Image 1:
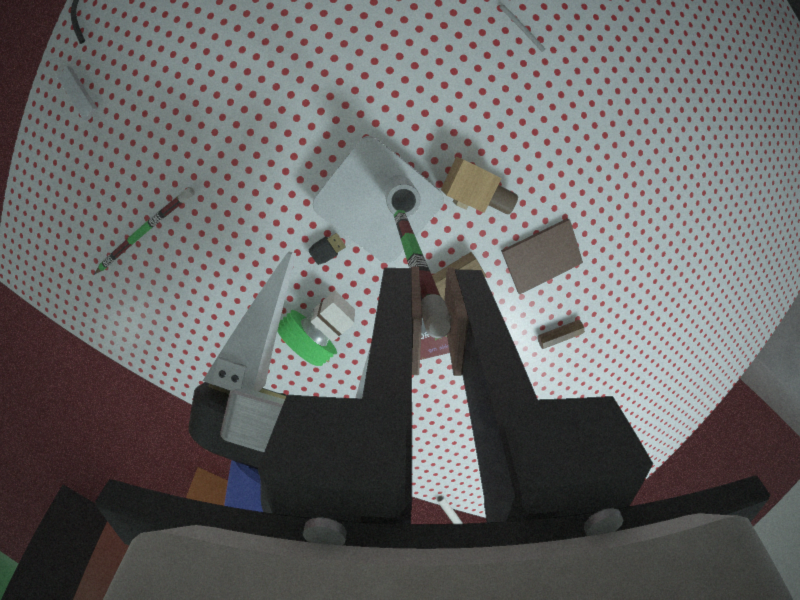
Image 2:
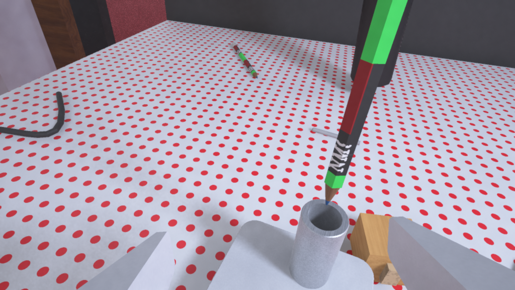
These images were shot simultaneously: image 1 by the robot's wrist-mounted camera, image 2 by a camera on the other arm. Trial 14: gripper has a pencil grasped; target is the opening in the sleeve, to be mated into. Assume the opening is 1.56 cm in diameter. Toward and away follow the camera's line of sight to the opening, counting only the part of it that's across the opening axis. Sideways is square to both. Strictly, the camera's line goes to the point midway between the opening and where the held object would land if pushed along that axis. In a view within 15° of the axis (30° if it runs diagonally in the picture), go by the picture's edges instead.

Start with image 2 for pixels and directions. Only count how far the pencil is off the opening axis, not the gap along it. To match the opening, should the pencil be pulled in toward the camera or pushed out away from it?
Pushed out
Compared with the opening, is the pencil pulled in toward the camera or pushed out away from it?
Pulled in
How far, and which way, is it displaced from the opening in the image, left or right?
0.9 mm left
